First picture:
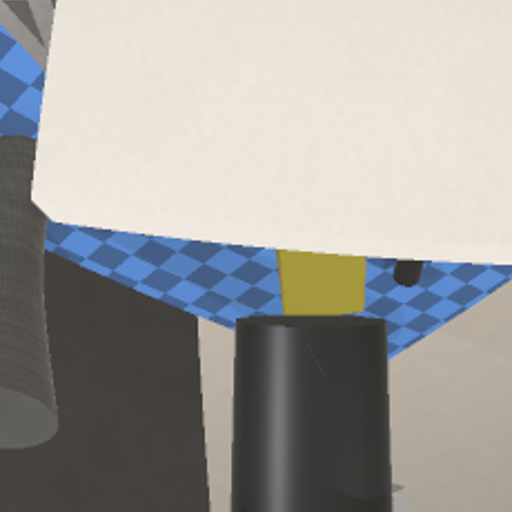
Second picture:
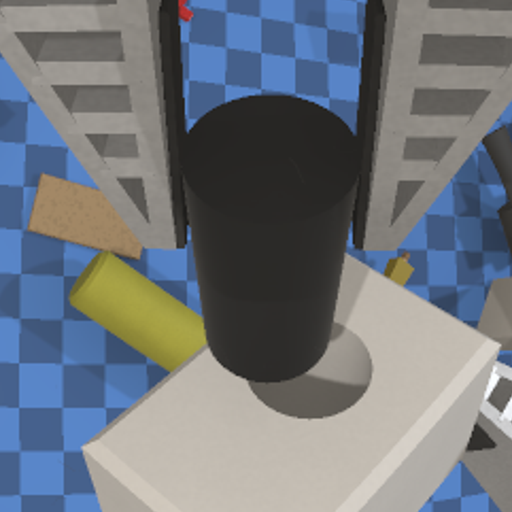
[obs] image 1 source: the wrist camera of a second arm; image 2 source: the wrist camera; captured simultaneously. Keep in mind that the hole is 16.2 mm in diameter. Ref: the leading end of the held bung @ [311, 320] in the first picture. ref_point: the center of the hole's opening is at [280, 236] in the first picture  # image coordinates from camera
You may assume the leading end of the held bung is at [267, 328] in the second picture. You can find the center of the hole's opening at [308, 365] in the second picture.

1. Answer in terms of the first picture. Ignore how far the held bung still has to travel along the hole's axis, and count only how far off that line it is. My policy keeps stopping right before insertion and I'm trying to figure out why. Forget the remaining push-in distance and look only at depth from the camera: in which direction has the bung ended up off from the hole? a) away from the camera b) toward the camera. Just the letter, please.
a

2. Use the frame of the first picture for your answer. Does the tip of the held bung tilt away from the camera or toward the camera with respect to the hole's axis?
away

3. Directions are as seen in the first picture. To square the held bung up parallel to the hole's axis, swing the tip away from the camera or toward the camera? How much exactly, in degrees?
toward, 4 degrees

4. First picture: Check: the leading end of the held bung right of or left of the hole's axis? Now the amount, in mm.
right, 3.7 mm

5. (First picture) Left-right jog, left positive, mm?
3.7 mm

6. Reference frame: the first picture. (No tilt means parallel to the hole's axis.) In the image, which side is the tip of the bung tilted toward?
Left

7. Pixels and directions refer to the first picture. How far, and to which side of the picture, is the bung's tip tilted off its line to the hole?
5° to the left
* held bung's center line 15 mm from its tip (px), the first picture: [311, 464]
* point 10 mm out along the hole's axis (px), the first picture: [271, 338]
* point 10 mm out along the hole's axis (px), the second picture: [312, 315]
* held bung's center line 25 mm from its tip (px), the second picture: [270, 187]
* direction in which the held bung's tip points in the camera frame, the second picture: [-0.01, 0.69, 0.72]
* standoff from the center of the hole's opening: 8.4 mm
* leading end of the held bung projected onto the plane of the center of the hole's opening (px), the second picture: [267, 370]
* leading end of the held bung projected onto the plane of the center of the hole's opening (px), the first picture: [318, 237]
